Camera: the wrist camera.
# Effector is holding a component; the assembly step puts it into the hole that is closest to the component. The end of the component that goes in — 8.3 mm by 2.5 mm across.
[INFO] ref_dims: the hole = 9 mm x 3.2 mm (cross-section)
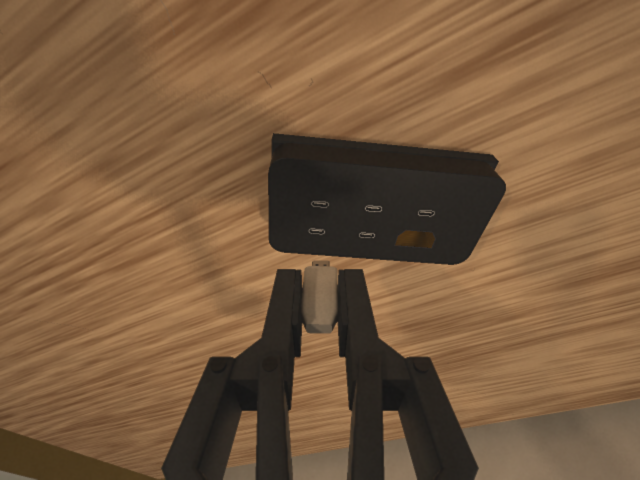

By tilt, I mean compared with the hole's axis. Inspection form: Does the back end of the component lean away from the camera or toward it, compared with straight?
The back end leans 2° toward the camera.
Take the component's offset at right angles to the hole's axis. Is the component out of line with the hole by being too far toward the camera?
No
